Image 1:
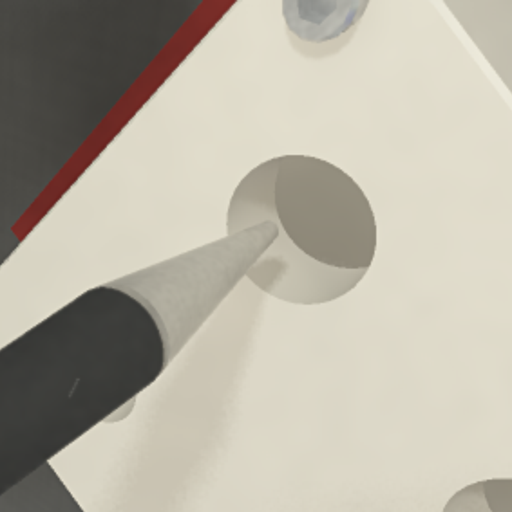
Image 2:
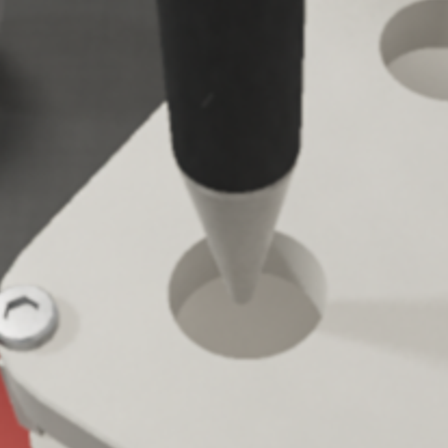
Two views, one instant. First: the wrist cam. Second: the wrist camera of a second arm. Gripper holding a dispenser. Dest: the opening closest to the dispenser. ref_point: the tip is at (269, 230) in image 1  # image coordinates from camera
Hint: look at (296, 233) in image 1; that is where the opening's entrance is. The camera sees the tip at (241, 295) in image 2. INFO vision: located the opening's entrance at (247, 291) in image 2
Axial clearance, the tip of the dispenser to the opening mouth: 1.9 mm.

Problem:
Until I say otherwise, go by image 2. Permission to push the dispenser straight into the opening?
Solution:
Yes. It's lined up and straight, so guide it straight in.
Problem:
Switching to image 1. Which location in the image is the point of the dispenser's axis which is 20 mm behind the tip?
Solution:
(131, 328)
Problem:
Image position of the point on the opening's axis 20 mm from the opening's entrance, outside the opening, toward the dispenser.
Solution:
(160, 330)
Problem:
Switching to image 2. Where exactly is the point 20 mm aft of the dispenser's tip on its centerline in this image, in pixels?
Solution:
(236, 158)
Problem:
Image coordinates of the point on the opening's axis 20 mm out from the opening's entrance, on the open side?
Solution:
(244, 156)
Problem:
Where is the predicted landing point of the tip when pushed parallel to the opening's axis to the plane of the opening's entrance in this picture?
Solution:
(242, 306)
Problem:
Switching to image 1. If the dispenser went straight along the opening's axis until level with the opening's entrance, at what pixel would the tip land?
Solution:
(281, 221)
